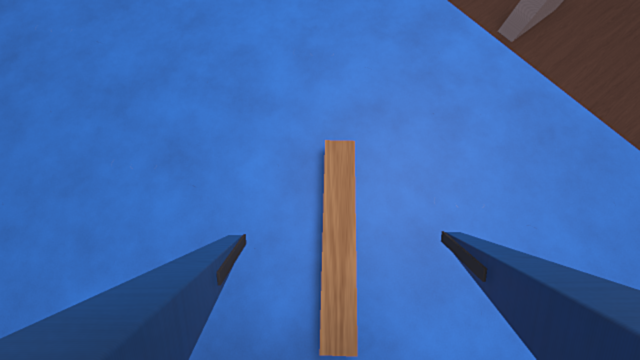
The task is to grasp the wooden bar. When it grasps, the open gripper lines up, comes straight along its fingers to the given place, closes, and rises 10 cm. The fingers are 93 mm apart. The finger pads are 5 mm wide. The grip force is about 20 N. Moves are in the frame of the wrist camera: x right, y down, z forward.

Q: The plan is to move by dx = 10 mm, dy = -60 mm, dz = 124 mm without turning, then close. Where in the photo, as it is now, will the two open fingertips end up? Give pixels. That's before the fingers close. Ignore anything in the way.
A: (293, 146) and (390, 144)

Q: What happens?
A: The fingers miss it, and close on air.
